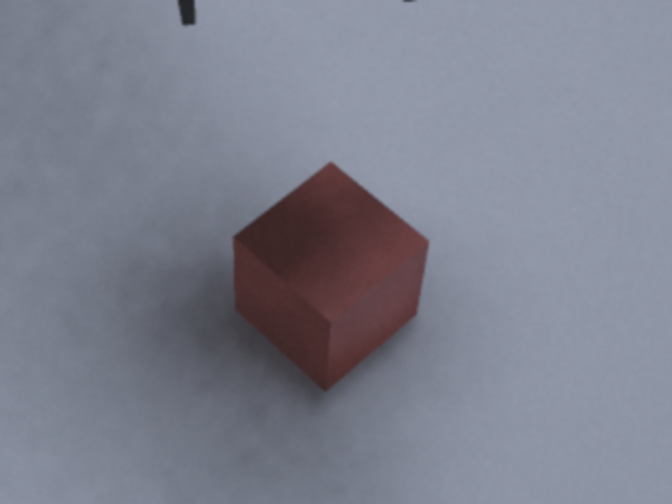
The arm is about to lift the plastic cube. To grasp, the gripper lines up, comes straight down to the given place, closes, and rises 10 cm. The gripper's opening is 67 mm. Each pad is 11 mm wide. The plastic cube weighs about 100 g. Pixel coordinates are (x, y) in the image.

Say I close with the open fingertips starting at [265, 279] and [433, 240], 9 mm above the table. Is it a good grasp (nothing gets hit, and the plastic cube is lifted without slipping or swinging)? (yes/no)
no
